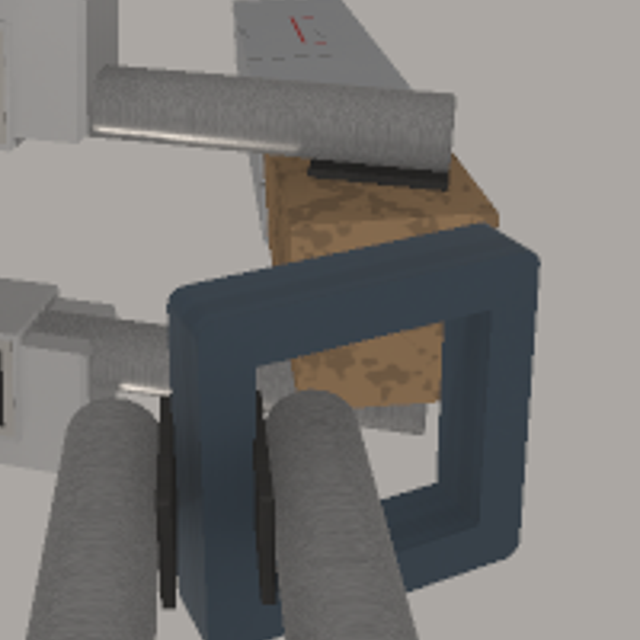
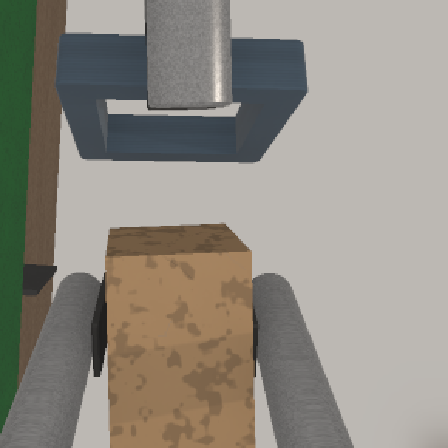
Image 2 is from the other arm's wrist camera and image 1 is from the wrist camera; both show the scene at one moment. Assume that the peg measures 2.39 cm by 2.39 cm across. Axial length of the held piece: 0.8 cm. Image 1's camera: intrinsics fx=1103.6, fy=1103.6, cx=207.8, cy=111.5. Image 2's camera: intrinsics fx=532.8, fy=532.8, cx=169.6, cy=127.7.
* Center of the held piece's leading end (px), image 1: (336, 410)
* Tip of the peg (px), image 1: (396, 314)
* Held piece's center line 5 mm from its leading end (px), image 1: (361, 437)
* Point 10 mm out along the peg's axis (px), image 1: (413, 355)
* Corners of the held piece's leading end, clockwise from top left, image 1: (164, 287), (492, 218), (475, 510), (178, 606)
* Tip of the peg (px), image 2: (172, 238)
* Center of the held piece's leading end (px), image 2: (175, 130)
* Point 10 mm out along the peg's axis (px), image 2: (171, 184)
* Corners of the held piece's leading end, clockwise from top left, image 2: (52, 82), (311, 89), (258, 163), (80, 160)
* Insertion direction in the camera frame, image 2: [0.02, 1.00, 0.01]
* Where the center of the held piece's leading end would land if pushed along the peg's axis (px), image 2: (178, 250)
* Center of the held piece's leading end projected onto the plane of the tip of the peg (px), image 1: (314, 320)
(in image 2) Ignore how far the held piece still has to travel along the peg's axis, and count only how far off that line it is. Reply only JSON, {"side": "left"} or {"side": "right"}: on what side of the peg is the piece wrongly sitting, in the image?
{"side": "right"}
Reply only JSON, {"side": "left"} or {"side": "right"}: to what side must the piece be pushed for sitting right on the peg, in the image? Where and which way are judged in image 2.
{"side": "left"}
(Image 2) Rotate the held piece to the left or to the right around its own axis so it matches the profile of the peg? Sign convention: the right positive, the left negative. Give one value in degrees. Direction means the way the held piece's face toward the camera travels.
2
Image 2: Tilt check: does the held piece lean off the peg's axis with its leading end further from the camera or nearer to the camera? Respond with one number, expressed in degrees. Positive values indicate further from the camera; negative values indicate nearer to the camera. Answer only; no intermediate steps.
-21
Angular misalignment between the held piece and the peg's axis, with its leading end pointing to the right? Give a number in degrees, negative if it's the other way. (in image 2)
-1
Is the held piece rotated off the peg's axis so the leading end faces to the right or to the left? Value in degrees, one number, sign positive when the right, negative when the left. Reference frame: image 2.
-1
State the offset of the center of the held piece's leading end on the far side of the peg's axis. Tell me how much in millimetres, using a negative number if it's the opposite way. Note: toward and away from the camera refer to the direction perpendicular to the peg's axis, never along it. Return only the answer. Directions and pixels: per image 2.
-10
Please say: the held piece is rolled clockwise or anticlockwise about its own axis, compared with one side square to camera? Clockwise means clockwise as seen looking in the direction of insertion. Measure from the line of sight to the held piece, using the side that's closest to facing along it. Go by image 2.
Anticlockwise
